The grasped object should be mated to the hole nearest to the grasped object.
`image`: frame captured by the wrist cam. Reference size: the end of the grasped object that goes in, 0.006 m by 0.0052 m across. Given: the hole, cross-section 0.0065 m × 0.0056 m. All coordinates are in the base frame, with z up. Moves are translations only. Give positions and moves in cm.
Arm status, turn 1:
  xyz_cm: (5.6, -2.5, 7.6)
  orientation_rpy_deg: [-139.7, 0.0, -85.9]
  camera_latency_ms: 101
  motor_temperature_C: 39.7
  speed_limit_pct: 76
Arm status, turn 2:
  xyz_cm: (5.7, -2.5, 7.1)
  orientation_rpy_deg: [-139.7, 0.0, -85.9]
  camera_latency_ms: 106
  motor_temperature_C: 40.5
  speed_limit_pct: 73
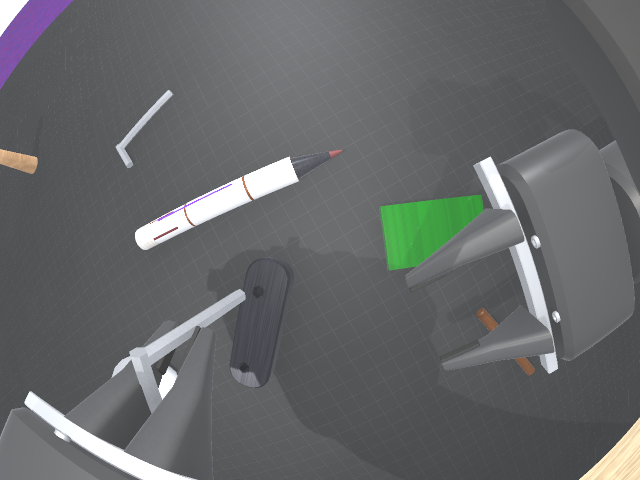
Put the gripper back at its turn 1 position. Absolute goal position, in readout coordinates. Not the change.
(5.6, -2.5, 7.6)
